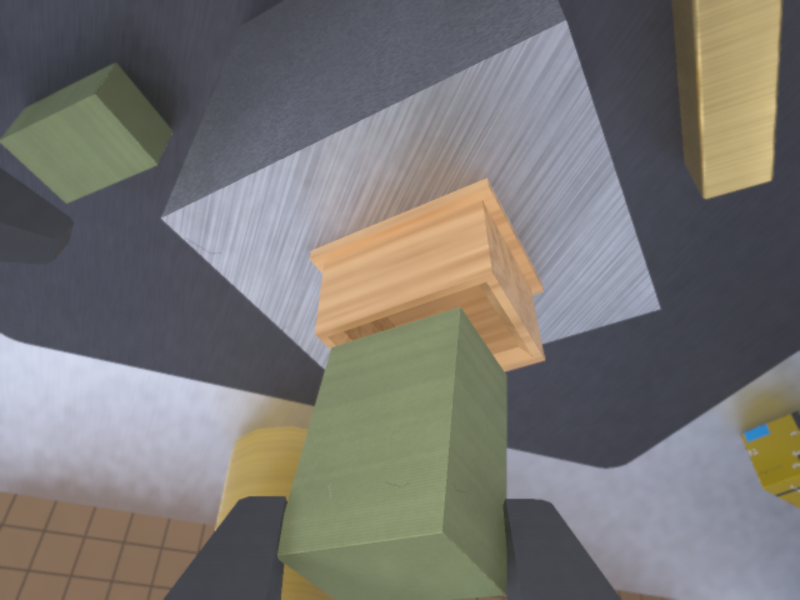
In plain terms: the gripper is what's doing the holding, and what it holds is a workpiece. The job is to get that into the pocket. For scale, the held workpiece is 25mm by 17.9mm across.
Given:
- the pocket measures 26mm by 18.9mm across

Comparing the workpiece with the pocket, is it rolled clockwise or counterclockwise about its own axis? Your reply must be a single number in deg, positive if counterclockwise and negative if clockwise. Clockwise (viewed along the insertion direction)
2
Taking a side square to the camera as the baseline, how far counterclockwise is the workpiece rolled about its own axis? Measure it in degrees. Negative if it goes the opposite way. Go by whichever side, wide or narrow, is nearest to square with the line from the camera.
34
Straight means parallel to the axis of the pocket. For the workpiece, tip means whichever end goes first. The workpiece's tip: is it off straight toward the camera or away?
Away, by 5°.
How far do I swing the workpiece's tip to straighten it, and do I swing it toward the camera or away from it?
5°, toward the camera
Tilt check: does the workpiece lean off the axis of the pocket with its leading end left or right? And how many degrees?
7° right
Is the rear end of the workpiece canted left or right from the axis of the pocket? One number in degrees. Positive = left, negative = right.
7
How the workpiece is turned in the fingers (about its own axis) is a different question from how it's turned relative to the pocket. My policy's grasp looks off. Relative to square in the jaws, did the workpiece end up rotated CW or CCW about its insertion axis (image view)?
CCW
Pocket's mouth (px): [432, 347]
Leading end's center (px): [418, 360]
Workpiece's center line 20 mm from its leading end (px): [404, 461]
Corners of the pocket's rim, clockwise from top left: [342, 339], [479, 293], [520, 355], [394, 392]
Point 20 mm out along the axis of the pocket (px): [436, 450]
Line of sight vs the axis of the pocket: 53°
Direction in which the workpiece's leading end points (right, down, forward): [0.13, -0.69, 0.72]
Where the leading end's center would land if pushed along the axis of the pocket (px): [418, 345]
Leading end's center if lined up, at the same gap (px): [433, 363]
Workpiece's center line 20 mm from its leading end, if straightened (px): [420, 467]
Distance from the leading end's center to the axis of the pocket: 2.7 mm
